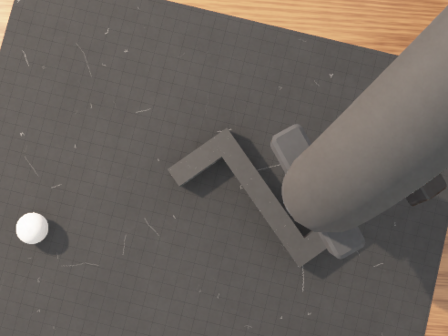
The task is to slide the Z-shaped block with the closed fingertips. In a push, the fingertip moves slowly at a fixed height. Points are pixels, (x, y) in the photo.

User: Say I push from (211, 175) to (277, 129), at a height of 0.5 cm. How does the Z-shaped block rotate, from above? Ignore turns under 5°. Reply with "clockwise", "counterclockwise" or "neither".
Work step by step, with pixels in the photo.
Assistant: In the photo, it goes mostly right.
The center of mass is at (262, 197).
The push's line passes above the center of mass.
Pushing right, above the center of mass, turns it clockwise.
Answer: clockwise
